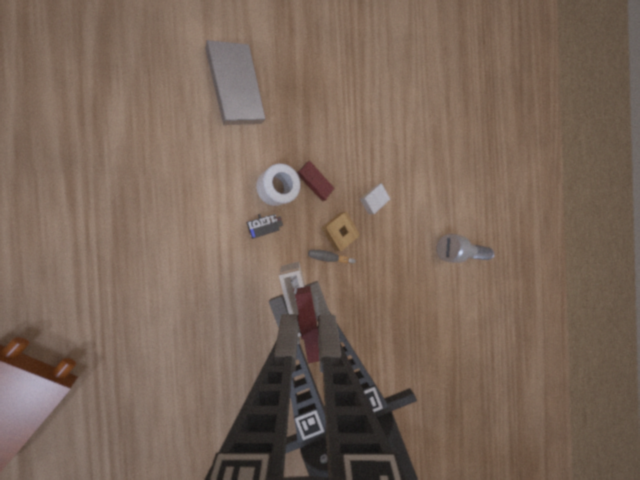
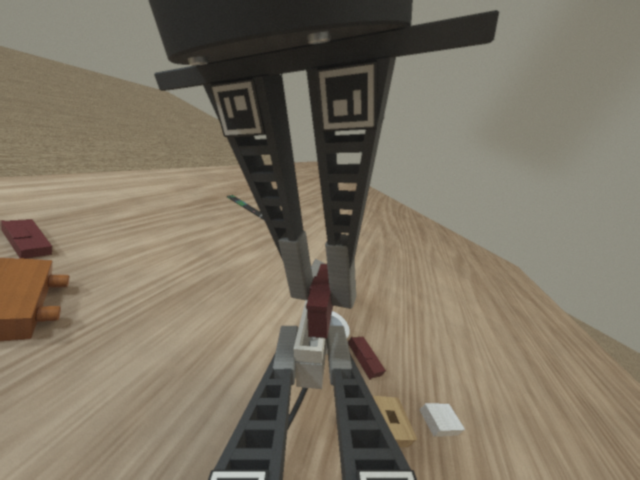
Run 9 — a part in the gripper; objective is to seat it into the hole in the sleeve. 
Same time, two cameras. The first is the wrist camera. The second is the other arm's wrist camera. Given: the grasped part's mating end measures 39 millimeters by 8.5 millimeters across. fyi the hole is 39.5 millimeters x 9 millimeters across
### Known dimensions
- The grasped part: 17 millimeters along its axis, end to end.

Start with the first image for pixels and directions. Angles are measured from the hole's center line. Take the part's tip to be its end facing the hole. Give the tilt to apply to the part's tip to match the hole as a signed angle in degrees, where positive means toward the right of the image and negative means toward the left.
-2°
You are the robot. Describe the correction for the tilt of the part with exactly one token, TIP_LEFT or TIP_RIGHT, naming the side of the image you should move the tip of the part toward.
TIP_LEFT
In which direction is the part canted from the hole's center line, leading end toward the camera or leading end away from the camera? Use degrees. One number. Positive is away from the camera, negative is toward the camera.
3
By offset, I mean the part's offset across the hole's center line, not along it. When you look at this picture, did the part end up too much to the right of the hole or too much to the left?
right
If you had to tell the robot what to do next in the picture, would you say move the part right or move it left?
I'd say move it left.
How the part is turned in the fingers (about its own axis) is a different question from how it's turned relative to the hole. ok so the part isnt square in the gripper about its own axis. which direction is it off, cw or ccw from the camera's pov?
ccw
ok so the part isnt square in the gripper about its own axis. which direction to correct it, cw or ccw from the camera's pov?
cw
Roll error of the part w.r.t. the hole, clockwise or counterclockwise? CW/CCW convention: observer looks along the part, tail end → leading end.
clockwise
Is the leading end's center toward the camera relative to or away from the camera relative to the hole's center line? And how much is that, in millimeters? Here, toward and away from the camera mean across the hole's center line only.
away, 4.4 mm
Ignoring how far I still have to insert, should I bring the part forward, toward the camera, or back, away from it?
I should bring it forward.
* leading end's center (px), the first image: [309, 316]
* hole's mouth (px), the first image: [297, 304]
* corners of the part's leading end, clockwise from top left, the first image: [296, 287], [310, 285], [321, 344], [307, 347]
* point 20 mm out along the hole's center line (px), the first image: [297, 317]
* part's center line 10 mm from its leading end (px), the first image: [309, 323]
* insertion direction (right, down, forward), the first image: [-0.05, -0.15, 0.99]
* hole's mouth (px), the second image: [313, 318]
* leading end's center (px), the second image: [323, 311]
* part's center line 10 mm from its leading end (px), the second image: [323, 294]
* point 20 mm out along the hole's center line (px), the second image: [312, 287]
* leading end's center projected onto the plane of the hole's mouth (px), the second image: [324, 326]
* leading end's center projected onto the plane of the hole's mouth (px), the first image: [308, 310]
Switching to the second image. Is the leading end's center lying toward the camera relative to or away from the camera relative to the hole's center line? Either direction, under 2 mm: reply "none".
toward
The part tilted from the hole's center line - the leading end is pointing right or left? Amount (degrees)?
right, 1 deg
